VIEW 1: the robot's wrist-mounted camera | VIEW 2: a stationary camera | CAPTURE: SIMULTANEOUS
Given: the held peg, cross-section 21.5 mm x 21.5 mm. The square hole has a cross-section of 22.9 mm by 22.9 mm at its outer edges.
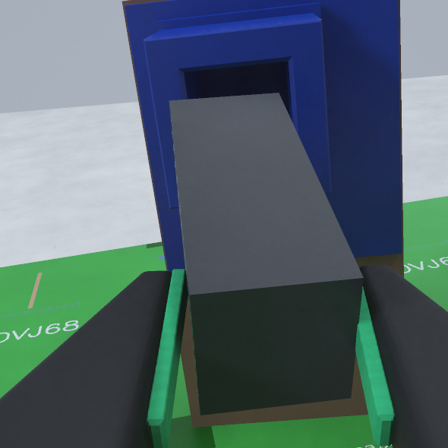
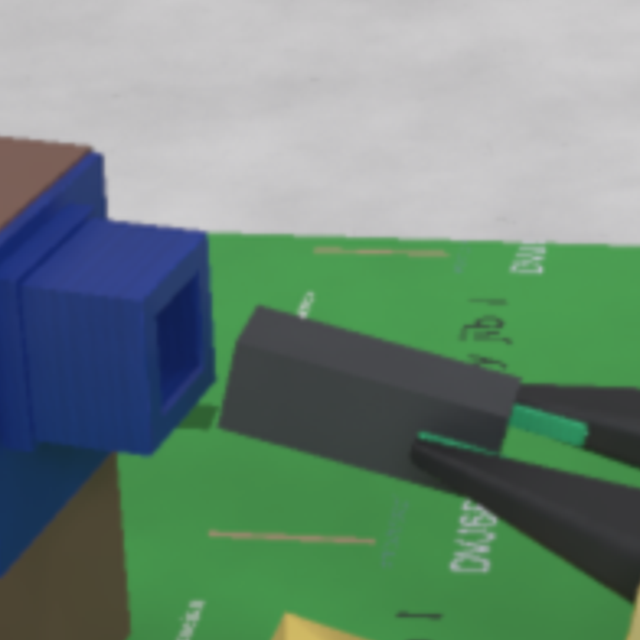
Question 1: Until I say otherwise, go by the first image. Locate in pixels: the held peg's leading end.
(226, 147)
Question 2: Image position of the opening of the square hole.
(241, 120)
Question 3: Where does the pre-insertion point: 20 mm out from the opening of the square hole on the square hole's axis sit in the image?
(238, 140)
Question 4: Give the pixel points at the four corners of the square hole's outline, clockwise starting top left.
(183, 72), (288, 61), (296, 165), (197, 174)
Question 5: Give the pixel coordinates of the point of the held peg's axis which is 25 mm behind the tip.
(242, 210)
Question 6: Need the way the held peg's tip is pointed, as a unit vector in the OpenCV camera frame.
[-0.13, -0.58, 0.80]
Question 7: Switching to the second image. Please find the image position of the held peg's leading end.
(237, 365)
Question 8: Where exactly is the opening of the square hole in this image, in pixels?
(180, 342)
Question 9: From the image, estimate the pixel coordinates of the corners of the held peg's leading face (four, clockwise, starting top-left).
(257, 304), (239, 388), (216, 428), (235, 341)
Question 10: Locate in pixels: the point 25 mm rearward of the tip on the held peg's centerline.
(346, 396)
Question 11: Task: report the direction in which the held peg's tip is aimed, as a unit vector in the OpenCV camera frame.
[-0.96, -0.27, 0.08]
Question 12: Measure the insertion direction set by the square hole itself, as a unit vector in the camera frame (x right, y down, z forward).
[-0.95, -0.13, 0.30]
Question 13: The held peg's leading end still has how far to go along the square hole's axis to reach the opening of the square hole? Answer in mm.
14.5 mm
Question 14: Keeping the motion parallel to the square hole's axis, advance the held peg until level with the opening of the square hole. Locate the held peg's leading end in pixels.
(176, 357)
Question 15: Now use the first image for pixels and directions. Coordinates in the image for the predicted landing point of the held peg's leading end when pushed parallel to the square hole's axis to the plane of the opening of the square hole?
(229, 131)
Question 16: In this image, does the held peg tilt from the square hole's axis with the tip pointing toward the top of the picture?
yes
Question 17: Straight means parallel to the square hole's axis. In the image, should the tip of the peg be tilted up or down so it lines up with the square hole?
down
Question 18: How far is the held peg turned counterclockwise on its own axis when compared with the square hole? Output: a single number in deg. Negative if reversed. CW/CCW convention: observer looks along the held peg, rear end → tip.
-4
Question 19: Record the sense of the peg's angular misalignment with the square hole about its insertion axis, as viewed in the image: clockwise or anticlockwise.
clockwise
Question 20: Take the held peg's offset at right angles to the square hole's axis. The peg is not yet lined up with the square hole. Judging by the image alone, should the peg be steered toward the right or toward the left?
Toward the right
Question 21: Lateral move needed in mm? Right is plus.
2.6 mm
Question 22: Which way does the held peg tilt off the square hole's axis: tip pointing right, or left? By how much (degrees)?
9 degrees left
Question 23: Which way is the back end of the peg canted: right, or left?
It's canted right.
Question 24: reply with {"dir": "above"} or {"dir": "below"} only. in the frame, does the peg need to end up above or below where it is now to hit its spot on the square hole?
{"dir": "above"}
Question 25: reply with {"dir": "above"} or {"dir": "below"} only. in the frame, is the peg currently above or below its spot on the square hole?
{"dir": "below"}
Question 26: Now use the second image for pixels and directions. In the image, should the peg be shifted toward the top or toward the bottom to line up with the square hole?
Toward the top
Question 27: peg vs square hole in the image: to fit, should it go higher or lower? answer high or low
high
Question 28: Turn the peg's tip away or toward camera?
away
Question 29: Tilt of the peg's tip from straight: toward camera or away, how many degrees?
Toward, 13°
